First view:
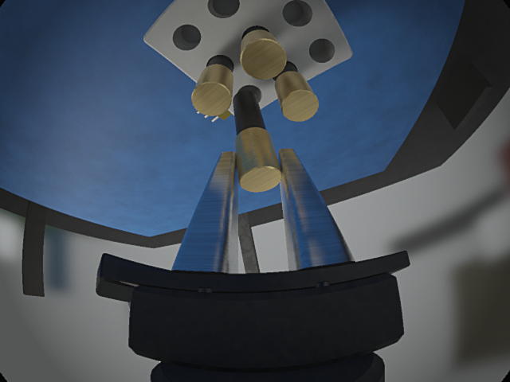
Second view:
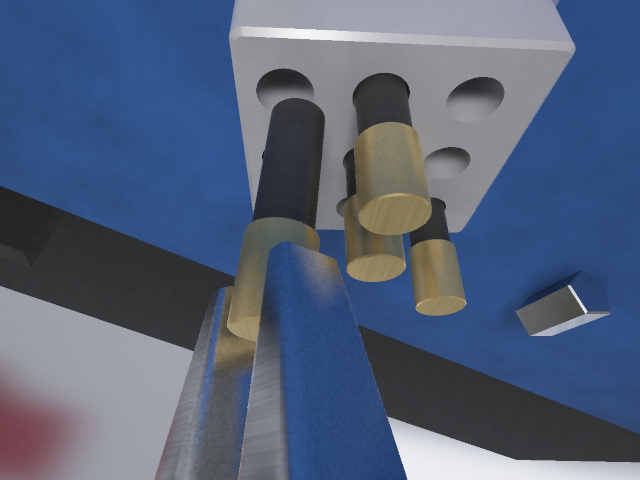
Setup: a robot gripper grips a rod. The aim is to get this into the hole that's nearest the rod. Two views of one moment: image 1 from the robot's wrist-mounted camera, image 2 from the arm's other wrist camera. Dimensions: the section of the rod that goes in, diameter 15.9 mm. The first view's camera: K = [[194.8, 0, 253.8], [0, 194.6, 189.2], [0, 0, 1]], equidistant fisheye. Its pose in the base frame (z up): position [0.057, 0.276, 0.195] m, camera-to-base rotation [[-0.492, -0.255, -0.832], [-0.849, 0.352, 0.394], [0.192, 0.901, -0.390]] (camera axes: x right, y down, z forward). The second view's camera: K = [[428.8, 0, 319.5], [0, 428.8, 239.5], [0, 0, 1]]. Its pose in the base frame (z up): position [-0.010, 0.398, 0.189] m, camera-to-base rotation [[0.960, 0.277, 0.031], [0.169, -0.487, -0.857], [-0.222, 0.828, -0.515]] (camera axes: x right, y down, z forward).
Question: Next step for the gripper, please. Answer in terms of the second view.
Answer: Swing the rod's rear end 5 degrees right and 3 degrees to the near side, pivoting on its leading end. Shift the rod 4 mm left and 1 mm to the far side. Then slide it straight in.
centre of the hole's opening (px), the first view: (249, 95)
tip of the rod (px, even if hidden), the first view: (244, 99)
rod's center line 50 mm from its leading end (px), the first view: (255, 153)
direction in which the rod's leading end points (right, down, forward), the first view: [-0.14, -0.84, 0.53]
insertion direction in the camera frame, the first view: [-0.05, -0.83, 0.56]
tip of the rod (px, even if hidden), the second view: (298, 114)
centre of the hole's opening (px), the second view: (285, 93)
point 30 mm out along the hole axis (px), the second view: (281, 168)
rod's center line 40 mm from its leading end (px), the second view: (282, 231)
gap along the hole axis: 10 mm
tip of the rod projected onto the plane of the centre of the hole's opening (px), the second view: (299, 91)
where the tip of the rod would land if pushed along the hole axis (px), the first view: (244, 92)
